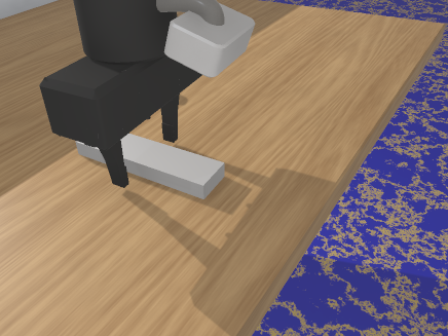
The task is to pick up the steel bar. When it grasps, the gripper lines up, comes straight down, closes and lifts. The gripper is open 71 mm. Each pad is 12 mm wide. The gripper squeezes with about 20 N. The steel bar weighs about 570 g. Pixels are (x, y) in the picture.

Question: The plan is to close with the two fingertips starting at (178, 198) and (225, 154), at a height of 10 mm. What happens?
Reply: It swings in the fingers, since they grip too far from its center of mass.
